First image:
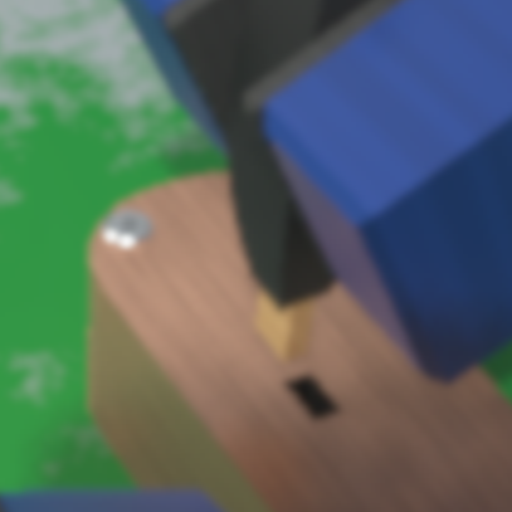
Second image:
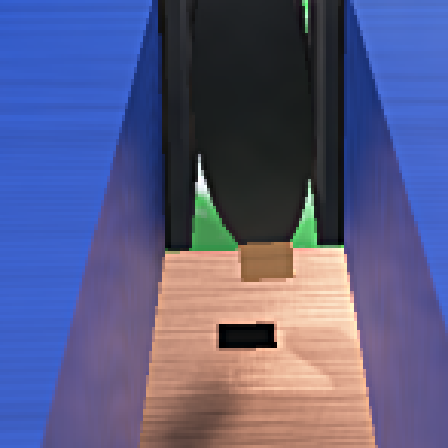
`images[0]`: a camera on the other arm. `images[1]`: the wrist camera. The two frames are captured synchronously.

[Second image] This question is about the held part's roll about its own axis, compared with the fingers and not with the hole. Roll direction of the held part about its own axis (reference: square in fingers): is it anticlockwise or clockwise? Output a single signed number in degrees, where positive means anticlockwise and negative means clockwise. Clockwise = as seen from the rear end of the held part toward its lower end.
0.0

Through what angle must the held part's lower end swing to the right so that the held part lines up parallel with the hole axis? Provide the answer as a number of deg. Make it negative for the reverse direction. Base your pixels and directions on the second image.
-2.9

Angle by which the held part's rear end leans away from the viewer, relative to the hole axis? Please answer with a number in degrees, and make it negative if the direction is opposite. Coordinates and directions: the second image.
+1.6

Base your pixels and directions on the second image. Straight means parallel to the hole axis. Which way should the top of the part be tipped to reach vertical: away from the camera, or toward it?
toward

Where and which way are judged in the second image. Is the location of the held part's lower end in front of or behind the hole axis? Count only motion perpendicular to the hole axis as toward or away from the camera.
Behind

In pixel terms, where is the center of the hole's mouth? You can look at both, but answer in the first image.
[312, 396]

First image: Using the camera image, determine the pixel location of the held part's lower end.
[280, 341]

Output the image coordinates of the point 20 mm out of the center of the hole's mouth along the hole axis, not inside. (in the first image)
[341, 213]

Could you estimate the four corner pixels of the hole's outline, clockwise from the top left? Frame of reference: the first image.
[282, 381], [310, 371], [343, 411], [315, 421]

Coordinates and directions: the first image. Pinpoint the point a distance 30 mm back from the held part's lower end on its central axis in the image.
[323, 46]

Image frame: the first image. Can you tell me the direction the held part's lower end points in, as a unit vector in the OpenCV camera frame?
[0.06, 0.62, 0.78]

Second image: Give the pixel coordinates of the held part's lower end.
[267, 271]

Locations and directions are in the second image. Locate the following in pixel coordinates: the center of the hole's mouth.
[247, 336]

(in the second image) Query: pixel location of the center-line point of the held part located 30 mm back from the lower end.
[248, 23]

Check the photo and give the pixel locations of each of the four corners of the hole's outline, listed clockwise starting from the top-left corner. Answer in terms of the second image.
[218, 324], [276, 322], [276, 348], [218, 350]

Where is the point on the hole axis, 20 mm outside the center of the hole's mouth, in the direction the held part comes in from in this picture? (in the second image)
[245, 193]

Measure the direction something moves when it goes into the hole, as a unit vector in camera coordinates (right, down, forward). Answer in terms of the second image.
[-0.04, 0.78, 0.63]

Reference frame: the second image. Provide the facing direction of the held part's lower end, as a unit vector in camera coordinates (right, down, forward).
[0.01, 0.79, 0.61]

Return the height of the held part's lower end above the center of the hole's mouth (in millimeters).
6.0 mm

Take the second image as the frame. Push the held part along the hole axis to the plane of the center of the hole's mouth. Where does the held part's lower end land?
[267, 311]

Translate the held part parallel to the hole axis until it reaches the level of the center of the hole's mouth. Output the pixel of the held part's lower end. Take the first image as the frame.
[274, 392]
